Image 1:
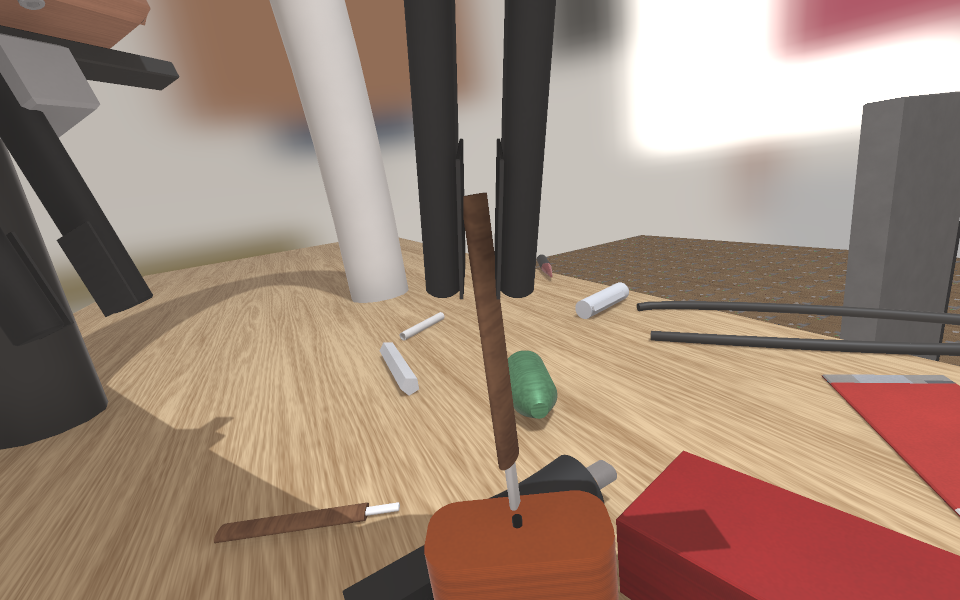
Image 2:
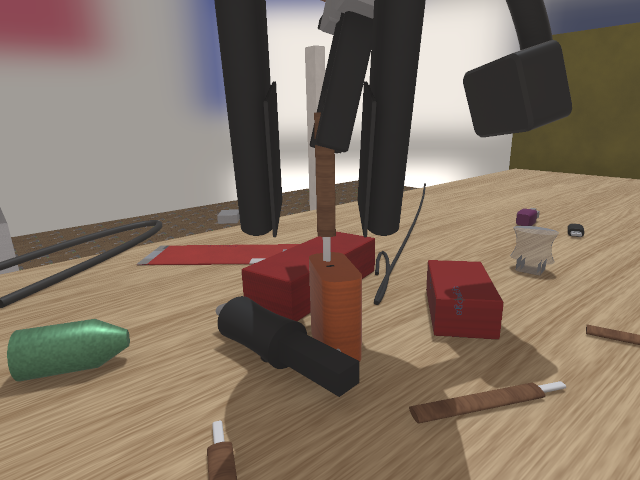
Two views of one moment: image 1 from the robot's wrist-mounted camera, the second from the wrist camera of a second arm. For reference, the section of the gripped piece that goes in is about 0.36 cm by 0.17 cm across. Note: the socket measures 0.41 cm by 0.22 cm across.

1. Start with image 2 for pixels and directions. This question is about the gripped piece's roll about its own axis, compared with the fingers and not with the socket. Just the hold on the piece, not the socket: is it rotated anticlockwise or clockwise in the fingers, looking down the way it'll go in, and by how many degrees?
Clockwise, 22°
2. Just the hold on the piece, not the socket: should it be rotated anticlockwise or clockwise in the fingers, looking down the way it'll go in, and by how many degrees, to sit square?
Anticlockwise, 22°
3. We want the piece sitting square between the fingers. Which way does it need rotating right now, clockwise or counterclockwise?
It needs rotating counterclockwise, by 22°.
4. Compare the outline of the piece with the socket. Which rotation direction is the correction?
Counterclockwise
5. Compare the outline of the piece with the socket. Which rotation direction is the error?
Clockwise
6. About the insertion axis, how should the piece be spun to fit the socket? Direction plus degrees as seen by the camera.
CCW 21°
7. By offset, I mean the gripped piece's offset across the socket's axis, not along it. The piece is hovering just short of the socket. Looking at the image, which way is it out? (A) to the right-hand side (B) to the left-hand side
B
